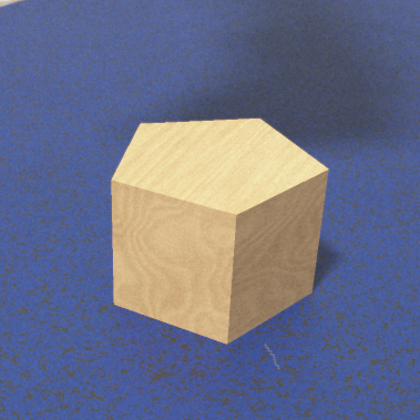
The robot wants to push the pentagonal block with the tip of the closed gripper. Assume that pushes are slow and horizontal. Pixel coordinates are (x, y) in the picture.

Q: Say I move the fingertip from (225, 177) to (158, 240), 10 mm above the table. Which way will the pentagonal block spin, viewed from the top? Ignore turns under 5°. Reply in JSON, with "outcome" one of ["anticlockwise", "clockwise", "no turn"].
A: {"outcome": "anticlockwise"}
